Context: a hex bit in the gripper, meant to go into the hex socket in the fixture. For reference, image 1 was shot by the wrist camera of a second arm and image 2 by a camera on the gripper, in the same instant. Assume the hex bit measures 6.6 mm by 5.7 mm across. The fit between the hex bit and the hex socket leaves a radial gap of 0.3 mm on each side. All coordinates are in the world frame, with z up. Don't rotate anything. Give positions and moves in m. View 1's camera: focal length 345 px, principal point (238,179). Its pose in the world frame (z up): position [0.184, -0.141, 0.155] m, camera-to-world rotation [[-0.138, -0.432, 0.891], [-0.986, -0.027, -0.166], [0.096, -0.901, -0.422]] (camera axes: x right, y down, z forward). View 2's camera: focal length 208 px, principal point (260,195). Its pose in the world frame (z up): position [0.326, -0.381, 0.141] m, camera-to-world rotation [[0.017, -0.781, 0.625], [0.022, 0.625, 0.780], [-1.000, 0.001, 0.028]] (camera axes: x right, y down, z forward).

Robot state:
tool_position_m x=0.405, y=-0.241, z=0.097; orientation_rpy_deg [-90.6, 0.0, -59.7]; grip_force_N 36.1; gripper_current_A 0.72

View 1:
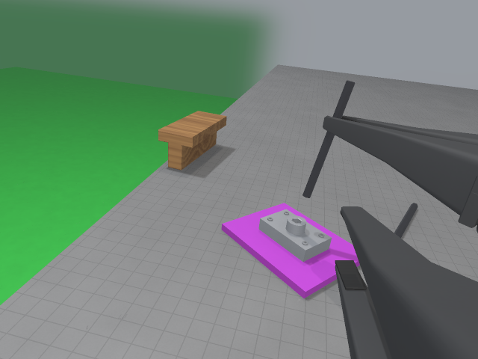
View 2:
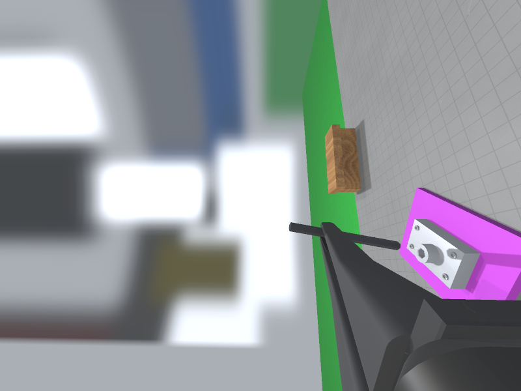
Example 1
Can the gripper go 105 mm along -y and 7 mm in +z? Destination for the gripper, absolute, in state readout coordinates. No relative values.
x=0.405, y=-0.346, z=0.104
